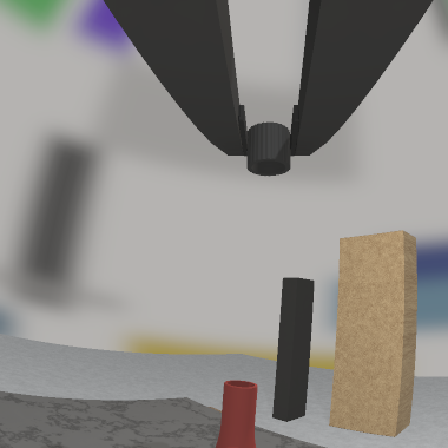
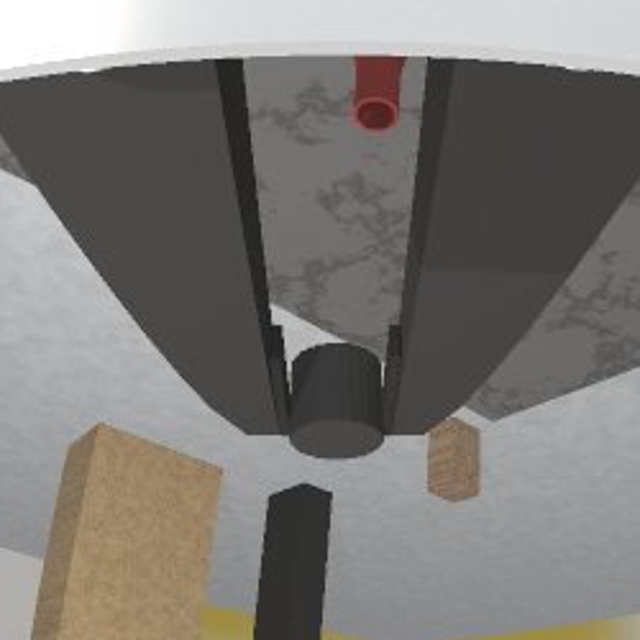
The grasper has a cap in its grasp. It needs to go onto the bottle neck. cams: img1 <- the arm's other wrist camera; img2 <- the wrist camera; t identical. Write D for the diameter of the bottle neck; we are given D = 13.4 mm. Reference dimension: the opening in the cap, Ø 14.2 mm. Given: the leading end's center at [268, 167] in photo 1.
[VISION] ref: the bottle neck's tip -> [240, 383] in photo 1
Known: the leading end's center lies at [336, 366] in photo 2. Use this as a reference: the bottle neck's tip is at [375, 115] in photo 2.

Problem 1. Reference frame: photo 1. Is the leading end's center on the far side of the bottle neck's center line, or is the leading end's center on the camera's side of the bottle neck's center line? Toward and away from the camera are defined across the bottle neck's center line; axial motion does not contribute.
camera's side

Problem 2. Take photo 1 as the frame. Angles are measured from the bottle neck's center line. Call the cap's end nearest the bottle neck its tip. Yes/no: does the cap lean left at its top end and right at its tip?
yes

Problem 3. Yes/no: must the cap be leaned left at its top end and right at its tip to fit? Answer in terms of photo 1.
no

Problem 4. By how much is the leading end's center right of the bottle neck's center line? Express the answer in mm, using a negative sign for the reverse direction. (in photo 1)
4

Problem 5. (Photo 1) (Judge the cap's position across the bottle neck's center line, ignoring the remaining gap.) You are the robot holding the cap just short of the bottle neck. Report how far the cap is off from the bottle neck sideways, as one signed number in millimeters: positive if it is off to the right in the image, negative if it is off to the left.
+4 mm

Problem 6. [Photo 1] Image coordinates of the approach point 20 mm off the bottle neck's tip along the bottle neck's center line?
[244, 336]

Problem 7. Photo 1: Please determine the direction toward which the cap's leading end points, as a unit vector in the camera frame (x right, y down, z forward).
[0.01, 0.92, -0.40]

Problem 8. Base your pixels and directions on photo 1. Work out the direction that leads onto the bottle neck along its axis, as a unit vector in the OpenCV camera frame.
[-0.07, 0.91, -0.40]

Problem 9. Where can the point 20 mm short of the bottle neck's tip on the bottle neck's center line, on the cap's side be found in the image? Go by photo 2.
[372, 162]

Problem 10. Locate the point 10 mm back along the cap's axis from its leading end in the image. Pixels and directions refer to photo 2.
[336, 409]

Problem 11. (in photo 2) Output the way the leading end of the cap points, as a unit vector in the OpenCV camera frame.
[-0.01, -0.92, 0.40]

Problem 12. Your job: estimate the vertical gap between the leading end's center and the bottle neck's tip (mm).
89

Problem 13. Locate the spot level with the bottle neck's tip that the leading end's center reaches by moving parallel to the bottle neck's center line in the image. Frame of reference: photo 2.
[360, 92]

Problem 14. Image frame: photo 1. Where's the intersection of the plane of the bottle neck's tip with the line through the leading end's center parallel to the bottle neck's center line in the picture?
[251, 389]
